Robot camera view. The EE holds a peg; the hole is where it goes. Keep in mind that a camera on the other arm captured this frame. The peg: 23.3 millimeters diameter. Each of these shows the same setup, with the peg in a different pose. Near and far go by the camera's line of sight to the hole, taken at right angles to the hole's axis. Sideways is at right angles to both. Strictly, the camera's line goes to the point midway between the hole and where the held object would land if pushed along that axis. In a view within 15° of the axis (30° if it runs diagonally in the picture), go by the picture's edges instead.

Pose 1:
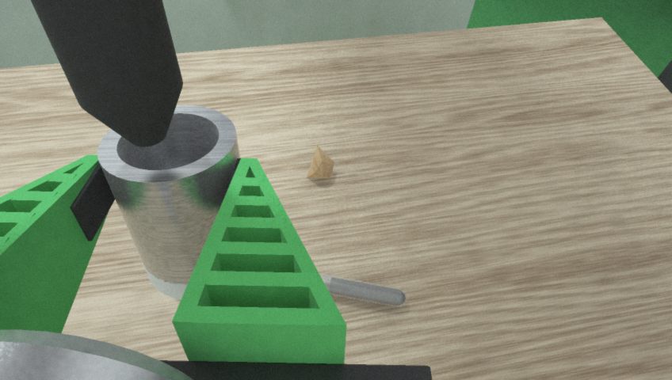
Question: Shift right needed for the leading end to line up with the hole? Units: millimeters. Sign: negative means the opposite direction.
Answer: 4.8

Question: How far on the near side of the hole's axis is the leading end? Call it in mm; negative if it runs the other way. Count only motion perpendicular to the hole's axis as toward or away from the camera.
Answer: 7.5

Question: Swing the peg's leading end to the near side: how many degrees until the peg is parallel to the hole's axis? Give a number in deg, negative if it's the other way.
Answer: 3.2

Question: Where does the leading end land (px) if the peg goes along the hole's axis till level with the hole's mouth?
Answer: (155,158)

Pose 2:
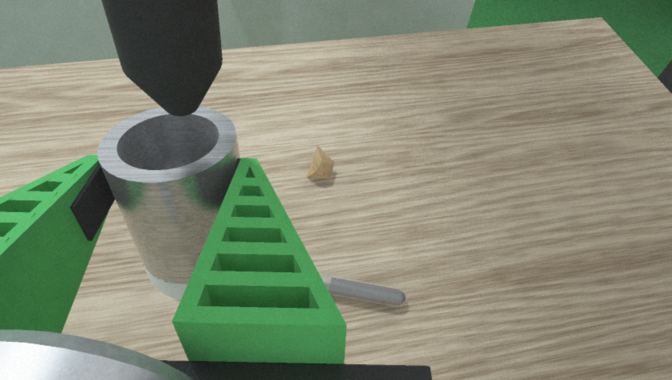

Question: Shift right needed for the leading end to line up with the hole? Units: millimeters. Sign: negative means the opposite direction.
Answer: -5.5

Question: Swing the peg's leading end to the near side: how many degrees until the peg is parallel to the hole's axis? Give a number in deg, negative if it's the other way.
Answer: 10.4

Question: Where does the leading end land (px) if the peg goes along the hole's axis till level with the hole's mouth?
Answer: (190,139)
